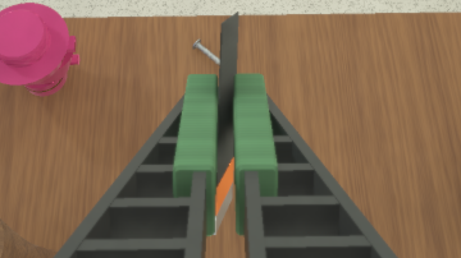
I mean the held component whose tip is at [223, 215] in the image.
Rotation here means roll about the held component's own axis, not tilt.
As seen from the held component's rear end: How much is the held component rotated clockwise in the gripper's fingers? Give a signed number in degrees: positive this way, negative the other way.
+12.2
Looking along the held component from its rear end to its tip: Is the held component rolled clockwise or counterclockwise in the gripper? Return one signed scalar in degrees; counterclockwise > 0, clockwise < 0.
-12.2
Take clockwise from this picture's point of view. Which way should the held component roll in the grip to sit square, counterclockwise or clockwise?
Counterclockwise
